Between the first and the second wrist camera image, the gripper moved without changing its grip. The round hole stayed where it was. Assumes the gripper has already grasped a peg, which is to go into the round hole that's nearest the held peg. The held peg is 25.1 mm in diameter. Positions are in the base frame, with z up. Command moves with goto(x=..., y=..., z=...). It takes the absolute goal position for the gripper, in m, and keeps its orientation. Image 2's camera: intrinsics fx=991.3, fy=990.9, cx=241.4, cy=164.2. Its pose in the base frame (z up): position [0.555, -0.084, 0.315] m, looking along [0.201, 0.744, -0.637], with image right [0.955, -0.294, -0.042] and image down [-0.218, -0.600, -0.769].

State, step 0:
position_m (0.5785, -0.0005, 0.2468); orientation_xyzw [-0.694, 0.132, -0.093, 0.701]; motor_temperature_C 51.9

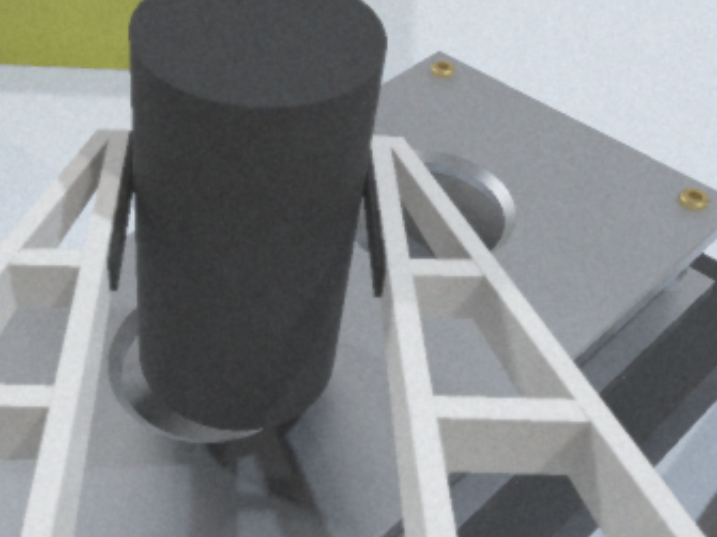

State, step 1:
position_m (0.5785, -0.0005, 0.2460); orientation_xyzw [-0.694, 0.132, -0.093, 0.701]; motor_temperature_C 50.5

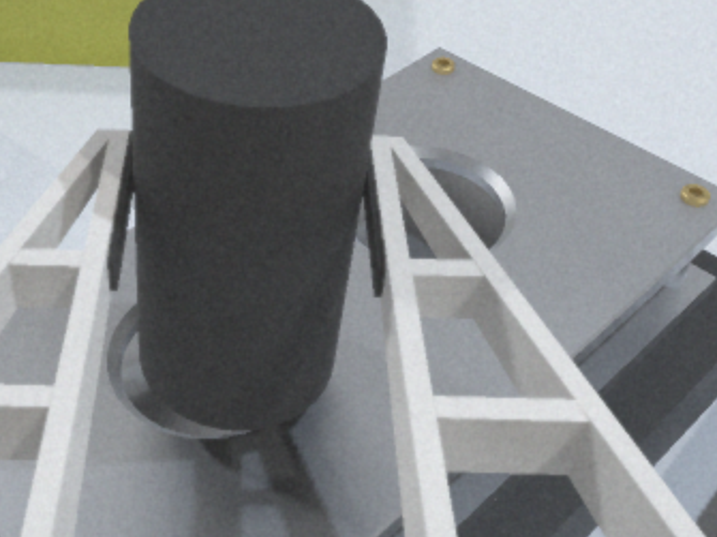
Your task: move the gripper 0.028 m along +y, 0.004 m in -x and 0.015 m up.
goto(x=0.5745, y=0.0275, z=0.2610)
